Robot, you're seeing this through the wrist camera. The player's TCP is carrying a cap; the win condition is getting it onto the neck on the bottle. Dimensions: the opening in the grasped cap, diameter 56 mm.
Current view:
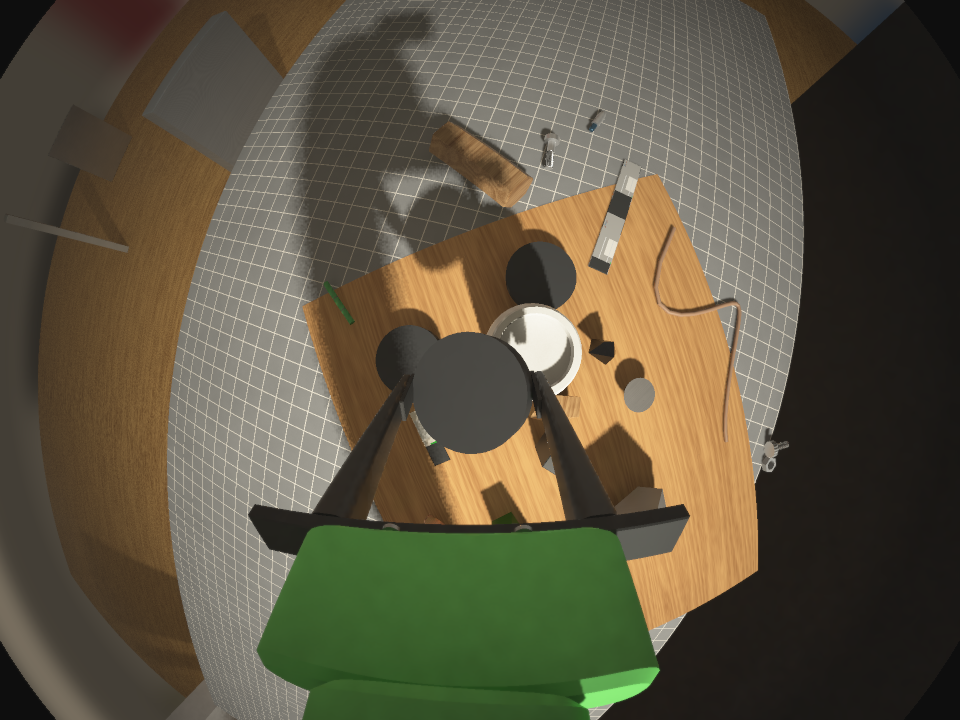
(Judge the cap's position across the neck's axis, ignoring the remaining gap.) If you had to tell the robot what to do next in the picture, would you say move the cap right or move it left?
I'd say move it right.
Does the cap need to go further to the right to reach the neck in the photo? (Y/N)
Y
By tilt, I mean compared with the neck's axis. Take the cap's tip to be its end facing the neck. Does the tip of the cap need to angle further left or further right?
Further left
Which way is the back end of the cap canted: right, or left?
It's canted left.
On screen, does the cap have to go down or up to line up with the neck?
Up
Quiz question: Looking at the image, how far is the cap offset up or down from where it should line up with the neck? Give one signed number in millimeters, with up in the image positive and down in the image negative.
-21.1 mm
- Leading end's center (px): (477,391)
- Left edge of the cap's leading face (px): (426,389)
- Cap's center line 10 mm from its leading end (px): (471,392)
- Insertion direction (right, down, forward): [0.06, -0.02, 1.00]
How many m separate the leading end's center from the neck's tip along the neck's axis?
Hard to tell from nearly end-on: roughly 0.0000 to 0.0210 m. A look from the side would help.
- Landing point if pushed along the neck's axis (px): (479,388)
